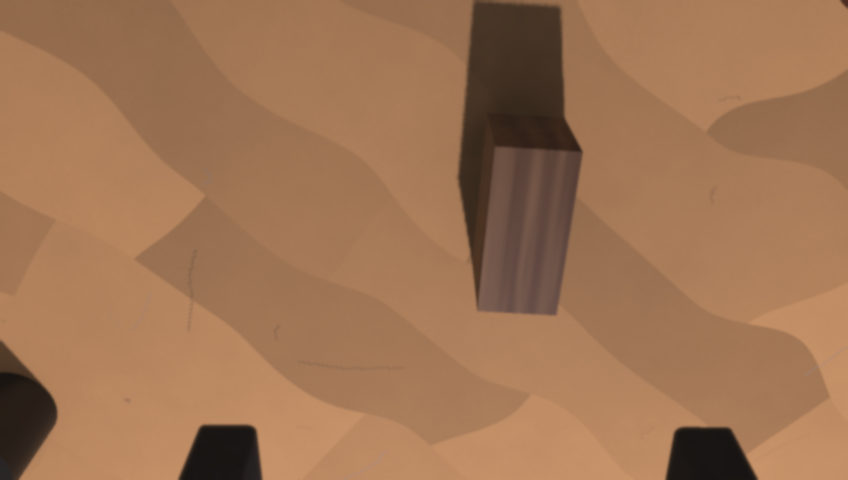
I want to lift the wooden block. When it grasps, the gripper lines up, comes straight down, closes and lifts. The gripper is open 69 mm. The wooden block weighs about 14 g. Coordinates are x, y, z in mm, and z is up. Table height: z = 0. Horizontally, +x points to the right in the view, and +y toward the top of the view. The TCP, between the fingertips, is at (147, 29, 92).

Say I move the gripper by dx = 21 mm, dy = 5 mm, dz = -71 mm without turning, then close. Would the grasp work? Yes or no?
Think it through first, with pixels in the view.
Open fingertips: (400, 239) and (675, 240)
Their height above the table: 21 mm
Way in: clear.
The fingers overlap it by 6 mm from their tips.
Width at the pads: 19 mm
Once gripped, the pads press on it head-on.
Weight: about 14 g
Center of mass: (521, 213), 4 mm horizontally from the middle of where it's gripped
The pads can hold that.
Answer: Yes
